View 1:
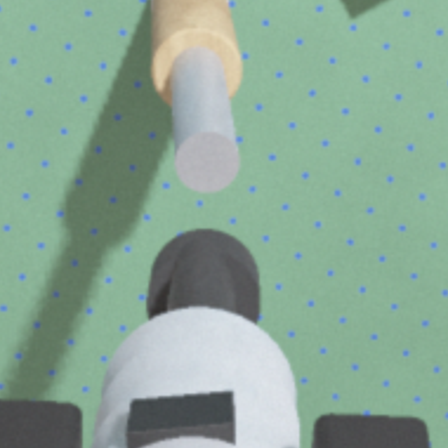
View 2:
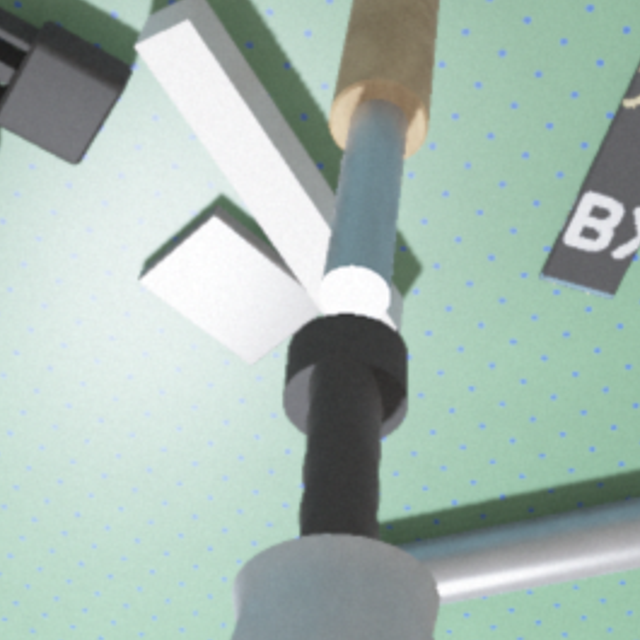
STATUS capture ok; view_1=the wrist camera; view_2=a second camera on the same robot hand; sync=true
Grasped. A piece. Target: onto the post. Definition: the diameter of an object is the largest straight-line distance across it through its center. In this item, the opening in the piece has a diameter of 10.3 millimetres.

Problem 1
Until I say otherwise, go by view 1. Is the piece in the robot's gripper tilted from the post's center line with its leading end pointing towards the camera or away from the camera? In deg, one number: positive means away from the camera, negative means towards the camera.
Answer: 5
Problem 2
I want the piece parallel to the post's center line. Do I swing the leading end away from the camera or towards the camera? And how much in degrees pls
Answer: Towards, 5 degrees
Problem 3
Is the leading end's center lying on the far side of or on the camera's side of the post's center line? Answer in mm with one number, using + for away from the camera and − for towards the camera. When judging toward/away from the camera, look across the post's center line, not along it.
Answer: 8.1
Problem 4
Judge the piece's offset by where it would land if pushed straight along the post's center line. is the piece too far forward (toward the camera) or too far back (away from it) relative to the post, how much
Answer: too far back, 8.1 mm
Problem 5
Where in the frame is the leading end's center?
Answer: (204, 280)
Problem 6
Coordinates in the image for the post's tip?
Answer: (207, 162)
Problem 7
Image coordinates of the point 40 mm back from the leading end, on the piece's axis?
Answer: (197, 424)
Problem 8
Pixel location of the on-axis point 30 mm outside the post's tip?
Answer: (216, 248)
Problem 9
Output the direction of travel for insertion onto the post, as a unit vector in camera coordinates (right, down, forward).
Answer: [-0.07, -0.20, 0.98]
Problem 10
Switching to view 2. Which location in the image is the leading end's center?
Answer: (347, 354)
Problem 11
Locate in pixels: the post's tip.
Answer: (354, 295)
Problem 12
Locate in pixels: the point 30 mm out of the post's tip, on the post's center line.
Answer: (331, 451)
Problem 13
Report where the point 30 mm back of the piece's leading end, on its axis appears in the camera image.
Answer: (337, 560)
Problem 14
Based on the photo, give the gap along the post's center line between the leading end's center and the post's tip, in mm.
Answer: 21.8 mm
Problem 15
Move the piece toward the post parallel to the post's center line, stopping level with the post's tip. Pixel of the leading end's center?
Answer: (363, 246)
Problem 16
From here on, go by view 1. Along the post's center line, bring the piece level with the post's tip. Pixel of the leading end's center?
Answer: (199, 215)
